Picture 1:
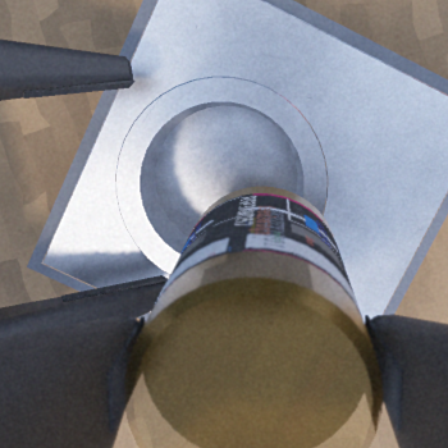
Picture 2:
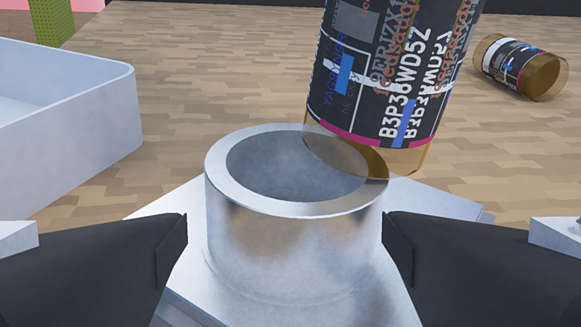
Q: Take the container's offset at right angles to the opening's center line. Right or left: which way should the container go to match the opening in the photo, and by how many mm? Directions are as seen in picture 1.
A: Left, 11.0 mm
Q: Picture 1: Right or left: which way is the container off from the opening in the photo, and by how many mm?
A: Right, 11.0 mm
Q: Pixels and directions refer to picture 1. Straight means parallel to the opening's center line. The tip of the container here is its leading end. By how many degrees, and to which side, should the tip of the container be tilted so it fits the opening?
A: 2° to the left
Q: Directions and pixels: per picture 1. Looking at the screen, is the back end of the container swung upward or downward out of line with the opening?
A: downward
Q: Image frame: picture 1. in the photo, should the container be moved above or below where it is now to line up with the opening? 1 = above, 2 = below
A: 1
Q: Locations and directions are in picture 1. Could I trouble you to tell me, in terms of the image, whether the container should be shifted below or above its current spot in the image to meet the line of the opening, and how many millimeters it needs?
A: Above, 20.1 mm
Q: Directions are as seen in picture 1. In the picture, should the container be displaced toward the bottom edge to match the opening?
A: No
